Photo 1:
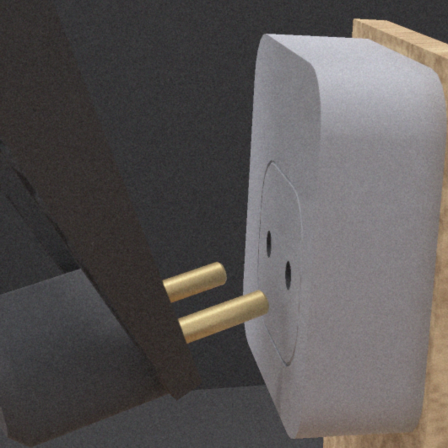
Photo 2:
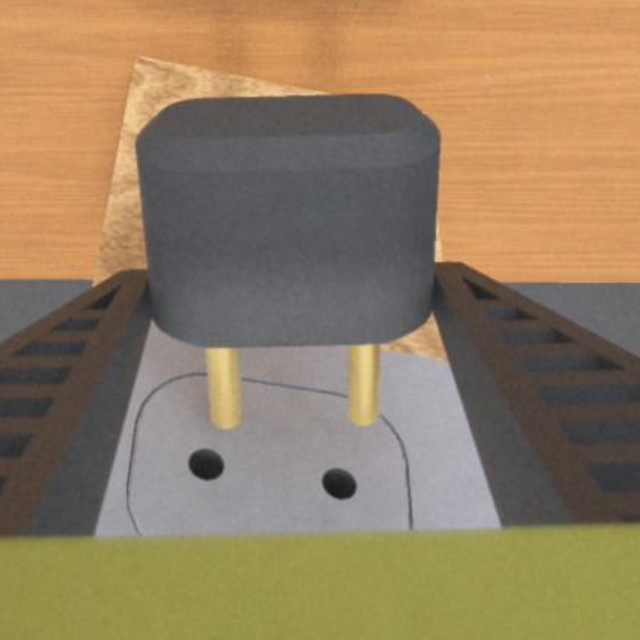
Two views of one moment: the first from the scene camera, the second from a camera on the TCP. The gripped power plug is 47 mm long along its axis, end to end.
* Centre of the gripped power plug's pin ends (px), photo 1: (243, 286)
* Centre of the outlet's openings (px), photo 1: (278, 259)
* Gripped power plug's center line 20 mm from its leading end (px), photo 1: (137, 323)
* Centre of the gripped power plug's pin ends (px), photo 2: (294, 419)
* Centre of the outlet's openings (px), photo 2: (273, 474)
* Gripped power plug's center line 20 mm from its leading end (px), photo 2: (291, 300)
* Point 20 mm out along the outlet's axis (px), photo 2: (308, 389)
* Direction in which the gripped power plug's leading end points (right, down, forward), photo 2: [0.03, 0.86, 0.51]
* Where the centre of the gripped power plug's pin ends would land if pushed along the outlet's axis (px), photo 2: (285, 442)
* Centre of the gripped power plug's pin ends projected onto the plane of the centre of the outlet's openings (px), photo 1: (274, 285)
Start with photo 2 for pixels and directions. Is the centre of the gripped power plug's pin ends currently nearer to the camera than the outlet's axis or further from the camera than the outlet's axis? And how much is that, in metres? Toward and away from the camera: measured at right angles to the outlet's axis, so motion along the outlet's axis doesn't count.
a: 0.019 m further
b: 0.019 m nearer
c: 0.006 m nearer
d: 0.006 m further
d
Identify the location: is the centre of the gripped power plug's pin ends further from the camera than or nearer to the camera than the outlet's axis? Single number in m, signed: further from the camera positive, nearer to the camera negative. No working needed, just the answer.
0.006
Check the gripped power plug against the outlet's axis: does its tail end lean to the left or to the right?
Left
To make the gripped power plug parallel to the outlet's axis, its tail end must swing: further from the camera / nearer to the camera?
Nearer
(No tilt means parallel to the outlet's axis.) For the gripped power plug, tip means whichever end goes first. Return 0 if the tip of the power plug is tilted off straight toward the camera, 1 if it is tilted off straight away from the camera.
0
